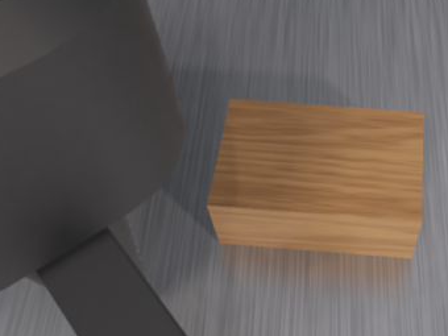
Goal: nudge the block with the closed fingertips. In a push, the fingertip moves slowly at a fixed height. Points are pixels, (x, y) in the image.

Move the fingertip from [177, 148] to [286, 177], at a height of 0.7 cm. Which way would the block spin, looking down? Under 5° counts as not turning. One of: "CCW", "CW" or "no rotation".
no rotation
